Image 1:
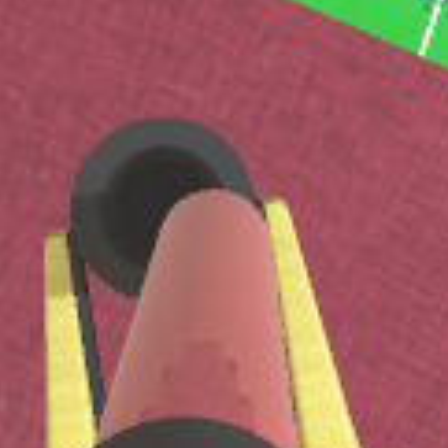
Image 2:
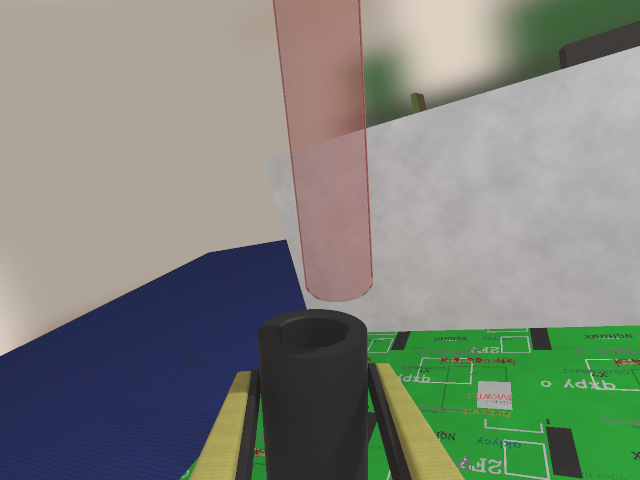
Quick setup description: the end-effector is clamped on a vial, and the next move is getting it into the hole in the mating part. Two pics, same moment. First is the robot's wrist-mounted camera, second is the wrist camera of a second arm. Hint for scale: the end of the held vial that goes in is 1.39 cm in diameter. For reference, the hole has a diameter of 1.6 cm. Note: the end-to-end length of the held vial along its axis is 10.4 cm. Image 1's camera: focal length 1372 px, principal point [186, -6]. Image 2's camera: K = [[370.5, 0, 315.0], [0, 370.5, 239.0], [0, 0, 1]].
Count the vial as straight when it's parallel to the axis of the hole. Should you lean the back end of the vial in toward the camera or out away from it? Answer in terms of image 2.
away
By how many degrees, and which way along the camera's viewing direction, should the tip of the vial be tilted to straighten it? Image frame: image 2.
8.6° toward the camera
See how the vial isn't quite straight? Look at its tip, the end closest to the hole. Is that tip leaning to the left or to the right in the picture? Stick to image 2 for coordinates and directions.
Right
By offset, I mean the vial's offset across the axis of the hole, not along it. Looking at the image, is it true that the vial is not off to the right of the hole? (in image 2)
No
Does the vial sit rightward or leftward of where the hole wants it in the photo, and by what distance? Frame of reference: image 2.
Rightward, 6.1 mm
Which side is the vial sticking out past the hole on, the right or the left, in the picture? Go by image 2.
right
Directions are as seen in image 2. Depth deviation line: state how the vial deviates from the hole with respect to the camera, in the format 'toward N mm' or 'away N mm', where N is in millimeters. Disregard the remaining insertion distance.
toward 4.8 mm
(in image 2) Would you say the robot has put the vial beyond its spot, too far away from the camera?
No
